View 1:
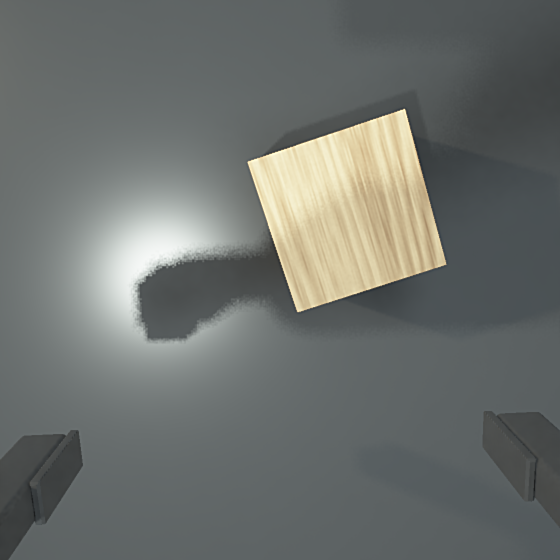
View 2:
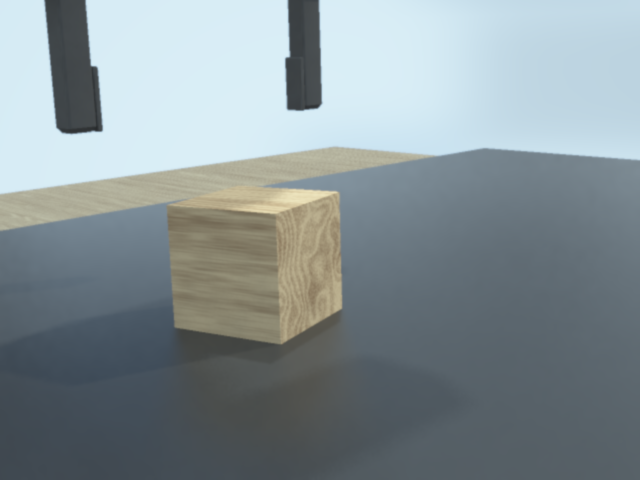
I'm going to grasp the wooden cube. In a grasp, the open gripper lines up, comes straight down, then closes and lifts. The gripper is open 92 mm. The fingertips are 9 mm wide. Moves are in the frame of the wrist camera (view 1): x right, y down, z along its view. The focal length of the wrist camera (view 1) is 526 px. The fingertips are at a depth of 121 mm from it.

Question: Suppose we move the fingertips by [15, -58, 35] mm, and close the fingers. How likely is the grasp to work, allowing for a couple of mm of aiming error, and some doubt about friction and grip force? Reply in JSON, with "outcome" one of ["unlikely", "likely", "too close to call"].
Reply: {"outcome": "likely"}

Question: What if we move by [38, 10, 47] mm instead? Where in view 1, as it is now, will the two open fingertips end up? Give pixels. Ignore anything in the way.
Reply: [256, 432] and [544, 419]

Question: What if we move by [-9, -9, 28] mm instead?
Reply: [87, 383] and [411, 369]
